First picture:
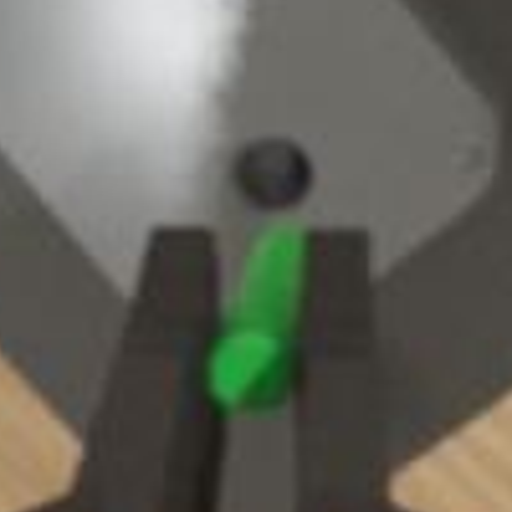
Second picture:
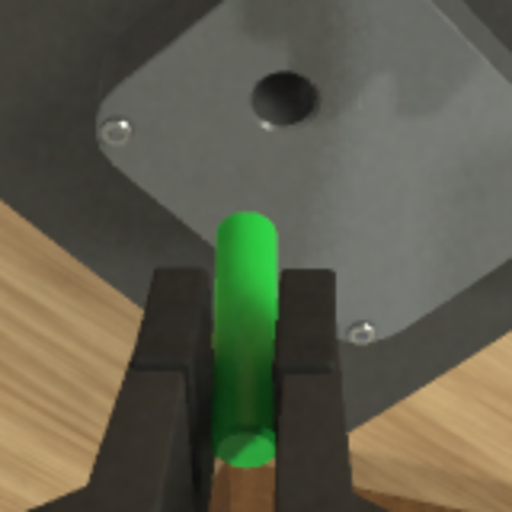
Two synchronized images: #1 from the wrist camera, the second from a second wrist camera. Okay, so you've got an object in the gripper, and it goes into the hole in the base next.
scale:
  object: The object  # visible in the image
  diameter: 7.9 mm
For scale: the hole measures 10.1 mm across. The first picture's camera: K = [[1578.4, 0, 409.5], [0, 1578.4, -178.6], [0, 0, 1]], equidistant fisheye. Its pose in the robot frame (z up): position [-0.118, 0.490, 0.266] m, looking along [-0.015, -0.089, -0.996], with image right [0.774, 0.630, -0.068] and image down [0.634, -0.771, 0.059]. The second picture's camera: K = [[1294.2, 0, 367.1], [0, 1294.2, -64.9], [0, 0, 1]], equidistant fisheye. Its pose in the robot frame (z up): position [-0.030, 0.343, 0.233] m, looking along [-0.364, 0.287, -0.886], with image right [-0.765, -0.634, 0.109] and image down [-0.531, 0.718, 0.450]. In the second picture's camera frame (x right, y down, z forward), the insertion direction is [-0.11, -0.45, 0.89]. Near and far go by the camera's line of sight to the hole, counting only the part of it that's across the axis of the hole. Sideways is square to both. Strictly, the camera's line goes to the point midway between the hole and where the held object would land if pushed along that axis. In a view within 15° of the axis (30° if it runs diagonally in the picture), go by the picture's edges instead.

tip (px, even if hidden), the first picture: (291, 256)
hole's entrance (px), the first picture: (274, 175)
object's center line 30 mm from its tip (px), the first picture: (259, 348)
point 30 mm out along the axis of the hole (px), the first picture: (233, 248)
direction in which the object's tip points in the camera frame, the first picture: [0.03, -0.02, 1.00]
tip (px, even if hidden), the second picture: (246, 230)
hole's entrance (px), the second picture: (283, 101)
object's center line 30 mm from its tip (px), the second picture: (245, 400)
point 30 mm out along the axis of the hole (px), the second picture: (296, 226)
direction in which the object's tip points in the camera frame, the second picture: [-0.07, -0.48, 0.87]
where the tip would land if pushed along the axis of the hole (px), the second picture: (240, 101)
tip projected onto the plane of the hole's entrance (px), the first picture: (324, 180)
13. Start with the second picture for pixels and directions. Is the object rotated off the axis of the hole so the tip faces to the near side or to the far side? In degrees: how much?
near side, 2°
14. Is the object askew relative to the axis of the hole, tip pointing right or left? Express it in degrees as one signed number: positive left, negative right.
-2
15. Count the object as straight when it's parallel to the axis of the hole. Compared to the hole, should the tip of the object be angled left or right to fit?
Left.
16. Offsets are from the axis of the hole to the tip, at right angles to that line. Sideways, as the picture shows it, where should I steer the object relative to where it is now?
Further right
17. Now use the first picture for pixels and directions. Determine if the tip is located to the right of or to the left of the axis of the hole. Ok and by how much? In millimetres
right, 6.2 mm
